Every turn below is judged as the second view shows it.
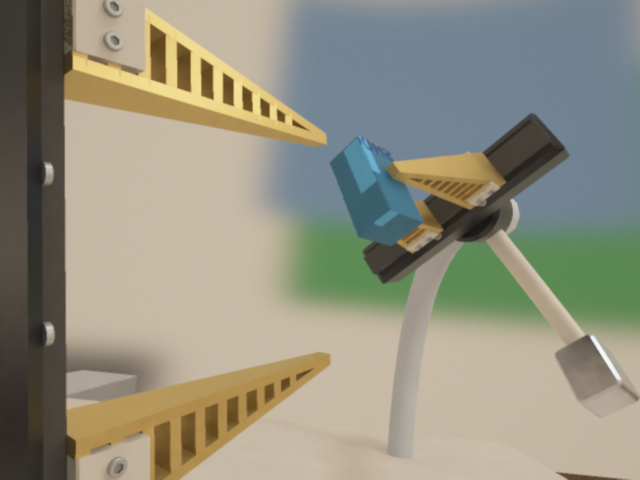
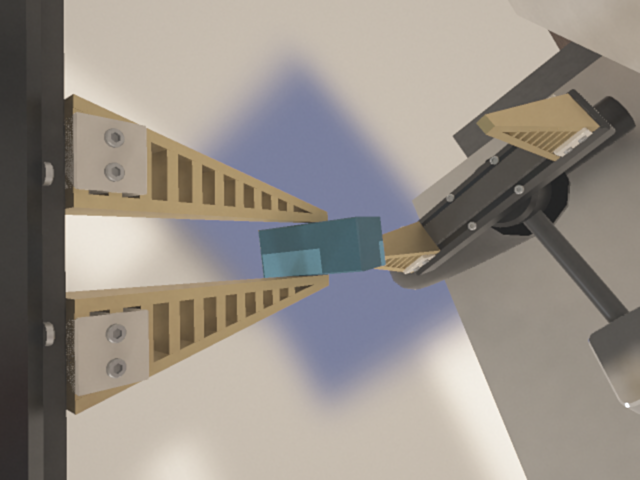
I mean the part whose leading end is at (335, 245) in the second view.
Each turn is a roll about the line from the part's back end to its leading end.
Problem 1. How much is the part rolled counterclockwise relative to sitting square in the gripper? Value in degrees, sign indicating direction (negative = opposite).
4.5
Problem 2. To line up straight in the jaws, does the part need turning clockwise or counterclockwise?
clockwise
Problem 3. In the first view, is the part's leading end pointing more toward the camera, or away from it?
toward
